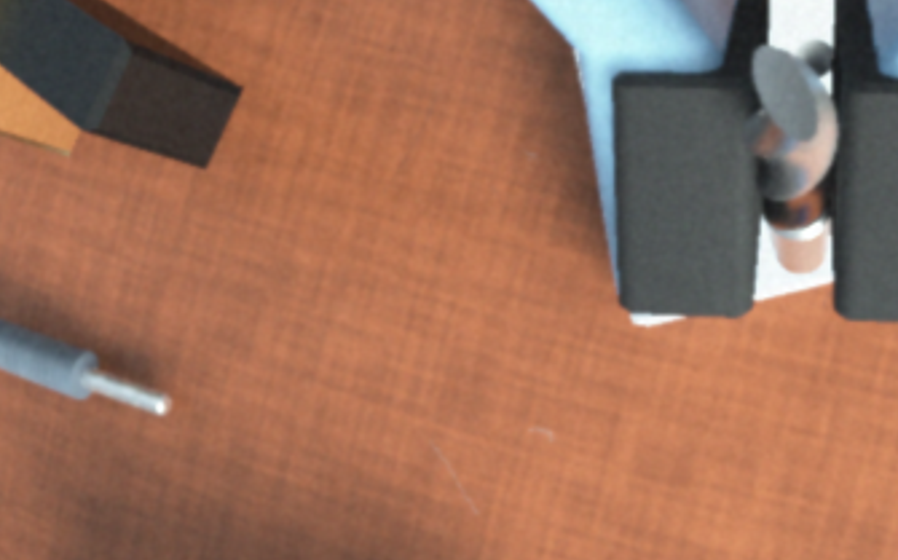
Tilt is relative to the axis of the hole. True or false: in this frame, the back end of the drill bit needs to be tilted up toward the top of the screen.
False

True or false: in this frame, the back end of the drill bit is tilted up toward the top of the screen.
True

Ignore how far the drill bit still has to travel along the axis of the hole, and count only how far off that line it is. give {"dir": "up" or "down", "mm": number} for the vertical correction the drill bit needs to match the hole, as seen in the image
{"dir": "up", "mm": 29.0}
